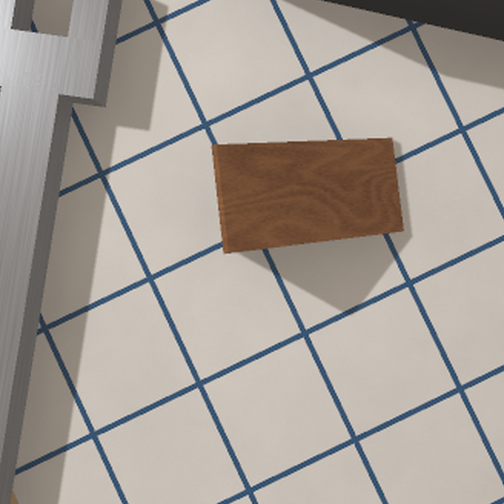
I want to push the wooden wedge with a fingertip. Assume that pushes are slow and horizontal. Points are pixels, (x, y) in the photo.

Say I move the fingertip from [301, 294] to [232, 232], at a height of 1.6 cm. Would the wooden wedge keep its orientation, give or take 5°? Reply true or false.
false
